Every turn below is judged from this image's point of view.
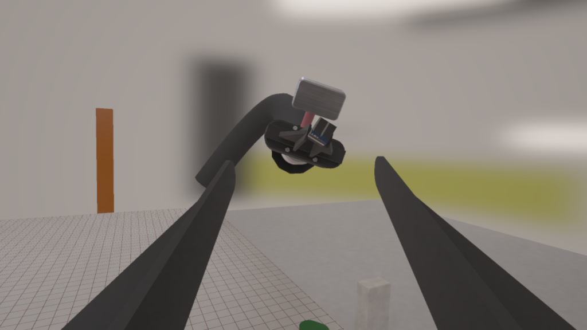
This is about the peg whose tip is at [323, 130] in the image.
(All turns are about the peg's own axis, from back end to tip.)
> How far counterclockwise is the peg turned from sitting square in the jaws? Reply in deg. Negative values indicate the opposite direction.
-12

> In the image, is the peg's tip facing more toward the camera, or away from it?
toward
